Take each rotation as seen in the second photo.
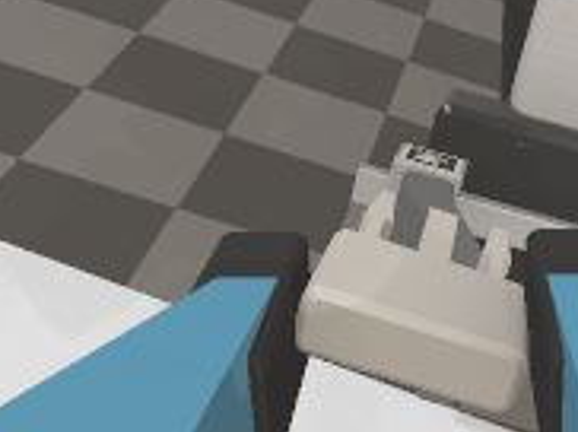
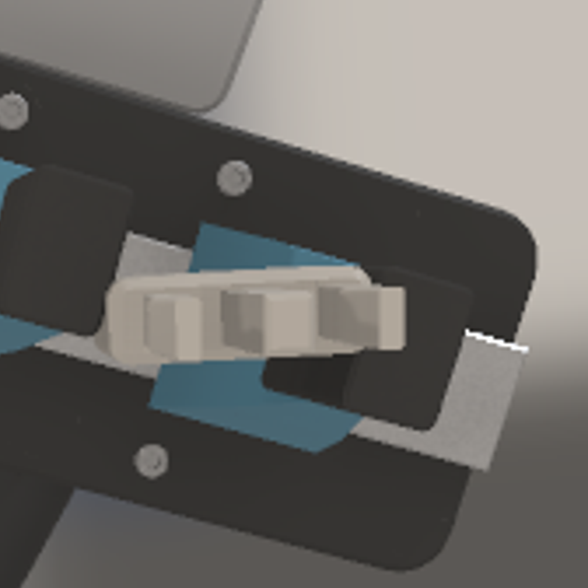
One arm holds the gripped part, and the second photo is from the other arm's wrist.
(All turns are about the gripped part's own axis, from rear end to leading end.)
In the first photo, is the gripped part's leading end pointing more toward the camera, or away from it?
away
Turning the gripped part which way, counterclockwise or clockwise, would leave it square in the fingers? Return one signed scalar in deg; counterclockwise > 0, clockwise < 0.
-18
